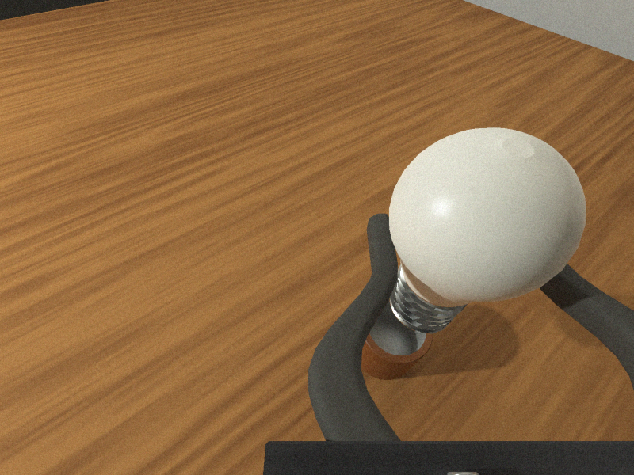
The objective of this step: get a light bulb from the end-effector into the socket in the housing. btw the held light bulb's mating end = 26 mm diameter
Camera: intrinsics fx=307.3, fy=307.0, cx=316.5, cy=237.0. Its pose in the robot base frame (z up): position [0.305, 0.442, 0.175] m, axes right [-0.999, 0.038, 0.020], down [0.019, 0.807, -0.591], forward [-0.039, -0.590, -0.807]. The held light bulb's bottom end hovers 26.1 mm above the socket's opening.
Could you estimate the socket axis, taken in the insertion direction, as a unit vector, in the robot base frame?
[0.00, 0.00, -1.00]
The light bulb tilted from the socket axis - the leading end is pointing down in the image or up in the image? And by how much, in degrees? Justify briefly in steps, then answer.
Leading end at (420, 303)
50 mm back along its center line: (468, 226)
If it were straight, that would be at (473, 226)
The difference has a component of 0.3 px up in the image
At about 3.08 px/mm, that's 0.3 / 3.08 = 0.1 mm
Its back end leans asin(0.1 / 50) = 0° that way
=> 0°
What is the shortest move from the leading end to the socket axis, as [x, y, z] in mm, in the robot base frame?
[3.5, -0.4, 0.0]
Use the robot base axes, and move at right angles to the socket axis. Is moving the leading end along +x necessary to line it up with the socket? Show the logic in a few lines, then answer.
Move right ≈ -3.5 mm, along [-1.00, 0.04, 0.00]
Move down in the image ≈ -0.3 mm, along [0.04, 1.00, 0.00]
x: -3.5 × -1.0 + -0.3 × 0.04 = 3.5 mm
=> yes
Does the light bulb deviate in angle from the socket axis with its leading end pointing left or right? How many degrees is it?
1° right
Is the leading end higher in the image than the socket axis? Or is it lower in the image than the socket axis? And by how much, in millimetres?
0.3 mm lower
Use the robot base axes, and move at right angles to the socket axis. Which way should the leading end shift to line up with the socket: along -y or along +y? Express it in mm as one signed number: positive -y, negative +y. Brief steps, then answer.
Move right ≈ -3.5 mm, along [-1.00, 0.04, 0.00]
Move down in the image ≈ -0.3 mm, along [0.04, 1.00, 0.00]
y: -3.5 × 0.04 + -0.3 × 1.0 = -0.4 mm
=> 0.4
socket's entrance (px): (396, 325)
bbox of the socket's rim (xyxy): [367, 298, 426, 355]
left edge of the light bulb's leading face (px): (391, 303)
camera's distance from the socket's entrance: 15.6 cm
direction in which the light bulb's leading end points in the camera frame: [0.01, 0.59, 0.81]
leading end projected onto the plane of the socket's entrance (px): (404, 326)
